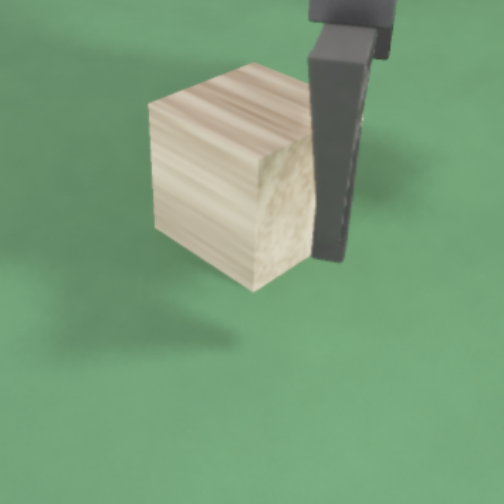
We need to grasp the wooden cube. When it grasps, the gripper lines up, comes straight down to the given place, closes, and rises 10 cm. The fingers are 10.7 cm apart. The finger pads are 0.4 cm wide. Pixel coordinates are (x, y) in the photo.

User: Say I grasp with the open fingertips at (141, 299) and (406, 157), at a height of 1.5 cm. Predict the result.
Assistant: It's held firmly, and lifts cleanly.
